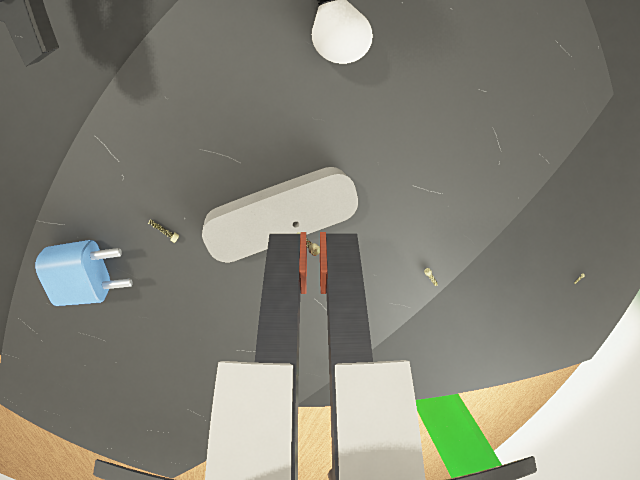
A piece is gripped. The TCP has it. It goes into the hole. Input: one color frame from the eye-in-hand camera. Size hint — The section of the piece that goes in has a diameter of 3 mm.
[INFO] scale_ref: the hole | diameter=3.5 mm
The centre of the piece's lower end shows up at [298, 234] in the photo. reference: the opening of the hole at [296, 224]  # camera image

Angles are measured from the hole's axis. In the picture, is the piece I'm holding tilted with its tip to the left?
Yes

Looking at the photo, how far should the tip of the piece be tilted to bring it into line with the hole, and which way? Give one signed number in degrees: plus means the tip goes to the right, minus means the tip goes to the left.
16°
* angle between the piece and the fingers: 33°
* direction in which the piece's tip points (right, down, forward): [-0.49, -0.40, 0.78]
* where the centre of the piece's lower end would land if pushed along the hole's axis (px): [294, 224]
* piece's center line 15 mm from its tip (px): [313, 248]
